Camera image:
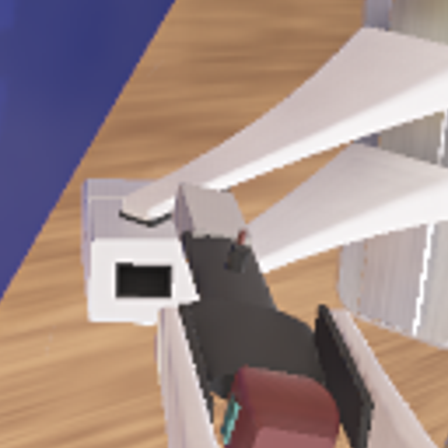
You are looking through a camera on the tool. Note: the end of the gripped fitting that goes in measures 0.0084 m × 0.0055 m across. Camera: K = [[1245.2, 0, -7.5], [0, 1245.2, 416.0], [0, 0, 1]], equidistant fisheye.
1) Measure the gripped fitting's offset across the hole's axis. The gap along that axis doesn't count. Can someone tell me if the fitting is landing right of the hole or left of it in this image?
It's landing right of it.
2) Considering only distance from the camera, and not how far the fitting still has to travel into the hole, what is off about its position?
It is too close to the camera
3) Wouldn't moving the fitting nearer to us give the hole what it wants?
No
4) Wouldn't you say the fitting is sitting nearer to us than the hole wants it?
Yes
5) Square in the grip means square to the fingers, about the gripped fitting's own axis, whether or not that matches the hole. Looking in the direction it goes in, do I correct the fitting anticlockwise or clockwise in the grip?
anticlockwise
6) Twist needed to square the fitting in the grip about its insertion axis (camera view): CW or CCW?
CCW
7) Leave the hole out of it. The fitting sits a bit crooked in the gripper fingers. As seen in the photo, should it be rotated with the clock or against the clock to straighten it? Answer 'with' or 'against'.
against
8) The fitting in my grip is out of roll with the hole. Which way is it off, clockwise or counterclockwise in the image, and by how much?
Clockwise, by 10.3°.
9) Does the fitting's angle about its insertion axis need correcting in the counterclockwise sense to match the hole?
Yes.
